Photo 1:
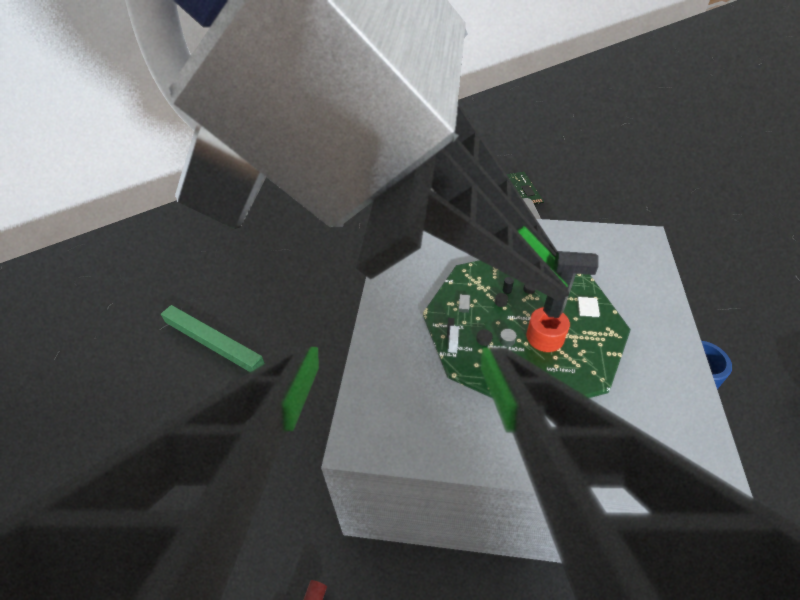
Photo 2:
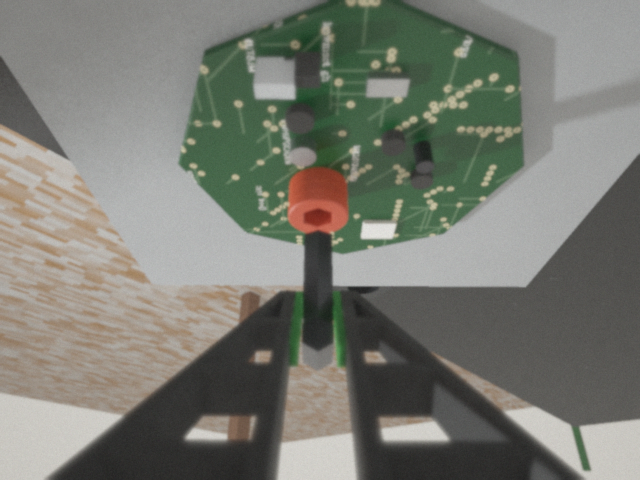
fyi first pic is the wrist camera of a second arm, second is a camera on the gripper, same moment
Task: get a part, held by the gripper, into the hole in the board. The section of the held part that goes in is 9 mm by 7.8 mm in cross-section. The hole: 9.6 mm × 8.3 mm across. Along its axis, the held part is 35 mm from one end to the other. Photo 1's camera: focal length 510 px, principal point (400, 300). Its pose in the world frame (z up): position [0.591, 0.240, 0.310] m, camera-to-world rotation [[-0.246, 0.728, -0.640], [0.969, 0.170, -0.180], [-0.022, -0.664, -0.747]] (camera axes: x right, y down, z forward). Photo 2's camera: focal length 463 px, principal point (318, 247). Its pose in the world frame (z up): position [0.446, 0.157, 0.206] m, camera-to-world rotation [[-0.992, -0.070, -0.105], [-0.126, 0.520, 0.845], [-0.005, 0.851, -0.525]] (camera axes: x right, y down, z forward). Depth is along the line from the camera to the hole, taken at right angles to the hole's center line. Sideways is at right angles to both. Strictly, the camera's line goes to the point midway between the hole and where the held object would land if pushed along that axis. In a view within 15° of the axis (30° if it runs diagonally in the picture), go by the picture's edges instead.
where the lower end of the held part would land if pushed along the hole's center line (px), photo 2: (318, 218)
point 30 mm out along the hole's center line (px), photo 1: (564, 274)
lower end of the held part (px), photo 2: (318, 236)
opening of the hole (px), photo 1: (550, 321)
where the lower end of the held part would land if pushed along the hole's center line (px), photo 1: (549, 320)
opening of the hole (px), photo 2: (318, 218)
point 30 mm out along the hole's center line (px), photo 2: (317, 314)
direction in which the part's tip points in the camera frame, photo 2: [0.00, -0.85, 0.53]
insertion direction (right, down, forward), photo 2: [0.00, -0.85, 0.52]
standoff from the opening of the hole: 6.5 mm
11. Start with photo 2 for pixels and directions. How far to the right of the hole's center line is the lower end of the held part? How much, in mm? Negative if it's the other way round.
+0.1
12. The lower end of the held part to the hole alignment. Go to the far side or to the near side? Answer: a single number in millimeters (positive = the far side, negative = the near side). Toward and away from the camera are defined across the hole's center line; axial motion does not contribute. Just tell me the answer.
0.0
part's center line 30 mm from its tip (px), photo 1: (567, 263)
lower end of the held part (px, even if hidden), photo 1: (552, 311)
